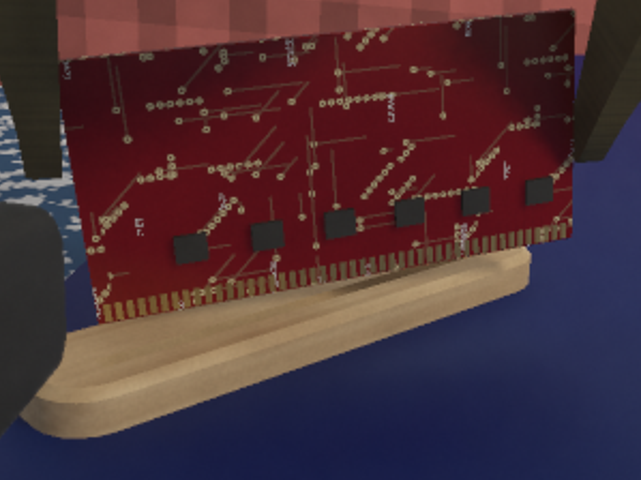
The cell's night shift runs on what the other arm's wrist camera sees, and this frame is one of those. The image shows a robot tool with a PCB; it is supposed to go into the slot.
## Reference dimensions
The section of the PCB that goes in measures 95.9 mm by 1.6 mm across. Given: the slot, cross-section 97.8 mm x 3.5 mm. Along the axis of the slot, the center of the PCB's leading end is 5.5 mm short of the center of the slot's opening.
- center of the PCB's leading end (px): (353, 276)
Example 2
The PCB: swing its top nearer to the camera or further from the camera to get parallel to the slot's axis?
further
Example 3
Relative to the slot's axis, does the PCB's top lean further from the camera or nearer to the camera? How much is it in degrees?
nearer, 4 deg
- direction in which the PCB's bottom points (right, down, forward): [-0.01, 0.92, 0.39]
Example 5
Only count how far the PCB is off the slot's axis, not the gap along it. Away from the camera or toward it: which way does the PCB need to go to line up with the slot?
away
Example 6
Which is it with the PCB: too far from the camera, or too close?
Too close to the camera, 3.1 mm.
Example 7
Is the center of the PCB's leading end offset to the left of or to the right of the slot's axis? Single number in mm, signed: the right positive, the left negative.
+4.4
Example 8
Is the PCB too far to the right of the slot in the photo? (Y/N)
Y
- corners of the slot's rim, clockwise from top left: (98, 358), (490, 242), (501, 247), (108, 366)
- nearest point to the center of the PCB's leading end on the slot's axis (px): (331, 270)
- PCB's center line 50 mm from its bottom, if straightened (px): (362, 30)
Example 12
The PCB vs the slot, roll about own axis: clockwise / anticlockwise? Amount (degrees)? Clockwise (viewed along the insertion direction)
clockwise, 24 deg
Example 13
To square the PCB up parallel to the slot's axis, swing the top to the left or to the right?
right
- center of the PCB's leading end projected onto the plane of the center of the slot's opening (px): (352, 301)
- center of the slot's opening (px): (330, 294)
